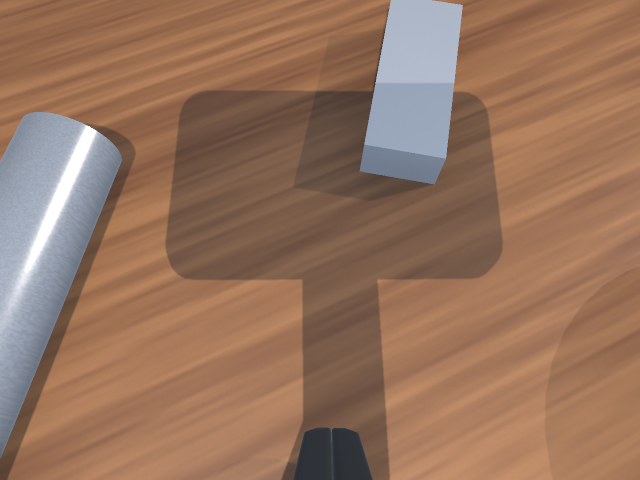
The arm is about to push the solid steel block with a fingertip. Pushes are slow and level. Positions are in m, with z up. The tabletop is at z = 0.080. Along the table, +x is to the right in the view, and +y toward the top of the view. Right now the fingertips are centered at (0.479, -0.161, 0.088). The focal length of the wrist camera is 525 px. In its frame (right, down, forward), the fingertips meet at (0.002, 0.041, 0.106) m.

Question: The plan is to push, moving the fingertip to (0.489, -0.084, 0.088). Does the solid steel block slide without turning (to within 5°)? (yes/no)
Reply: no

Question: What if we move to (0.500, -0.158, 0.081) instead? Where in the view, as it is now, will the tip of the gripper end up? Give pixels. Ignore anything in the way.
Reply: (424, 426)

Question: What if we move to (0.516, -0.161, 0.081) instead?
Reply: (499, 442)
